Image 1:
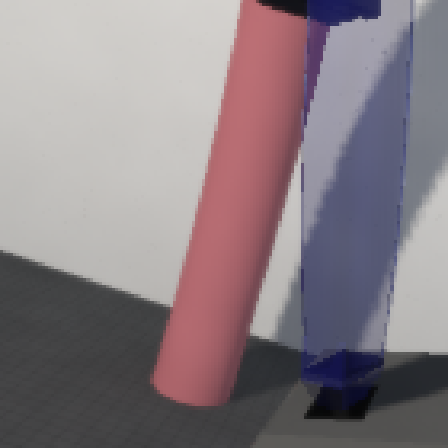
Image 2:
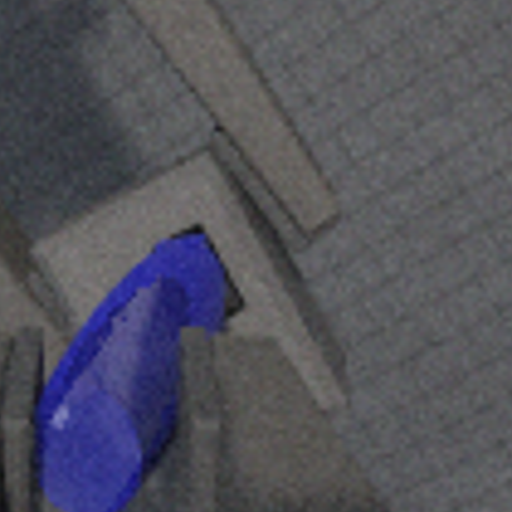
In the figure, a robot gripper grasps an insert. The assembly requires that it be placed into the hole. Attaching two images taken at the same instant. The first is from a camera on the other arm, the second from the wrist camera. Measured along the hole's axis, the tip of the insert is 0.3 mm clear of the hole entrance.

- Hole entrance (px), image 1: x=342, y=401
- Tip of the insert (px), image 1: x=342, y=400
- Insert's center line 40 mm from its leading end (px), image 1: x=359, y=61
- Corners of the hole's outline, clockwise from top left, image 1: x=324, y=383, x=378, y=386, x=362, y=421, x=302, y=418
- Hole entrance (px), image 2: x=199, y=277
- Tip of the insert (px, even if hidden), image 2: x=195, y=273
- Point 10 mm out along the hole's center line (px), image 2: x=191, y=293
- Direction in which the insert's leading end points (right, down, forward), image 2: [0.17, -0.07, 0.98]
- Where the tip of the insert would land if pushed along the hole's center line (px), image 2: x=195, y=273
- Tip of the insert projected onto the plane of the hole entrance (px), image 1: x=342, y=403

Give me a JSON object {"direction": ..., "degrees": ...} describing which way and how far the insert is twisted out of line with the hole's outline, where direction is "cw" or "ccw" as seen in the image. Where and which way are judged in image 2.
{"direction": "cw", "degrees": 17.8}

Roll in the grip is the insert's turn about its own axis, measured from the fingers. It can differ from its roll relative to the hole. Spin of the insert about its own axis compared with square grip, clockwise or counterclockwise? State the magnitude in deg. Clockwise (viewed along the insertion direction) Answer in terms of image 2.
Counterclockwise, 12.6 degrees

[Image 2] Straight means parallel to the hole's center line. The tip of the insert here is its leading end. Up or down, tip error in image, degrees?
Up 2.1°

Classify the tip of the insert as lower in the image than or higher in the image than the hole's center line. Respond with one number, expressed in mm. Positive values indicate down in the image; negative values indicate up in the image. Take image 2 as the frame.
-0.6

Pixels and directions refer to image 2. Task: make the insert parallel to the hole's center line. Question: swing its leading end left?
Yes
